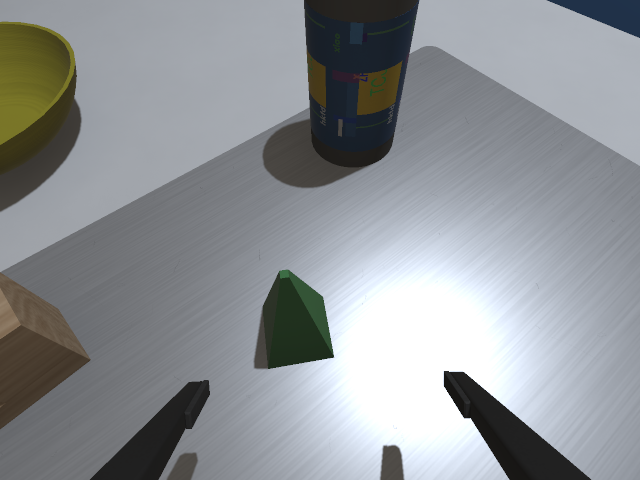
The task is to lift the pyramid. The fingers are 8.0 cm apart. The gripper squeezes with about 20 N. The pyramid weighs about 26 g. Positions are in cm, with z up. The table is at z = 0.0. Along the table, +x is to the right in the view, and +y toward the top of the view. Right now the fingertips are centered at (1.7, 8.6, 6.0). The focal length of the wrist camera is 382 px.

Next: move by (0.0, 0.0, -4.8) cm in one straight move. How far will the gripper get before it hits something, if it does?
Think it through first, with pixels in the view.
Path of the gripper's tip: (326, 382) to (327, 405)
Height above the table: 6.0 cm to 1.2 cm
Nothing is in the way.
Answer: All the way
